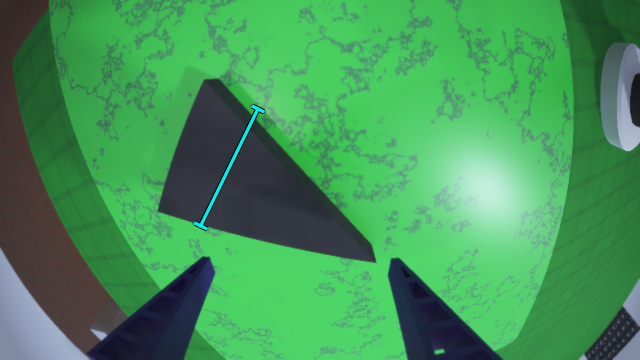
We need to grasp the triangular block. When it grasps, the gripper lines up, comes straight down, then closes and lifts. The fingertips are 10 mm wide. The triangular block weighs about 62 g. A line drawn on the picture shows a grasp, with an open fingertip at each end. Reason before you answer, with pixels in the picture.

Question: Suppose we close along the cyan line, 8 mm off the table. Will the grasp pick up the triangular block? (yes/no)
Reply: Open fingertips: (200, 225) and (257, 108)
Way in: clear.
The fingers overlap it by 8 mm from their tips.
Width at the pads: 60 mm
Once gripped, the pads press on it about 20° from head-on.
Weight: about 62 g
Center of mass: (247, 186), 13 mm horizontally from the middle of where it's gripped
The pads can hold that.
Answer: yes
